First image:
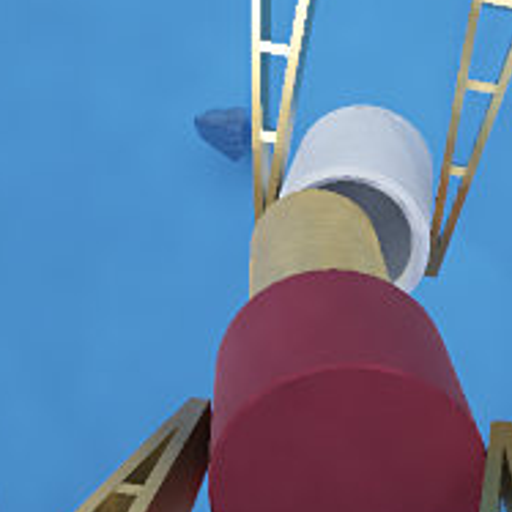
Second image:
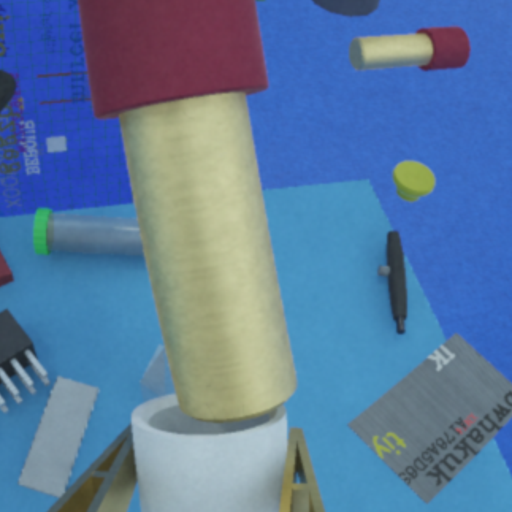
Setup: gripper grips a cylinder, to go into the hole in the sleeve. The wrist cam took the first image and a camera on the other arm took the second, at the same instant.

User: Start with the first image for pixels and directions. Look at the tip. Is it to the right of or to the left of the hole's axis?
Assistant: left

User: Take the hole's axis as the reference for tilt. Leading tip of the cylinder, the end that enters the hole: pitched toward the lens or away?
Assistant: Away

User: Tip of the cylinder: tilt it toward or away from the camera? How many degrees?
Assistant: Toward, 7°

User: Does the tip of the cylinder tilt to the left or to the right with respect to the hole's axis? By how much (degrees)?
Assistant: 7° left
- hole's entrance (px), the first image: [348, 243]
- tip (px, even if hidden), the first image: [313, 248]
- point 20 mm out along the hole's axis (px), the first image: [338, 286]
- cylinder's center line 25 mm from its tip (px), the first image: [320, 293]
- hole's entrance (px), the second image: [208, 411]
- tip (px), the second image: [239, 399]
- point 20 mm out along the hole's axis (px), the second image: [203, 316]
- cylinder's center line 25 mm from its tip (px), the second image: [214, 283]
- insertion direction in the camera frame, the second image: [0.02, 1.00, 0.00]
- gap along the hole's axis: 2.3 mm
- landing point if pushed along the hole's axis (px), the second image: [239, 410]
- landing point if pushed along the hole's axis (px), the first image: [315, 244]

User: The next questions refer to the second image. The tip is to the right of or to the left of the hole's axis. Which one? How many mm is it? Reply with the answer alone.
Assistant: 6.5 mm right

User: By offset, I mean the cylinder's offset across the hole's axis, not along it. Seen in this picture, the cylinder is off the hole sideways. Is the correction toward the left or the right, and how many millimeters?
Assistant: Toward the left, 6.5 mm
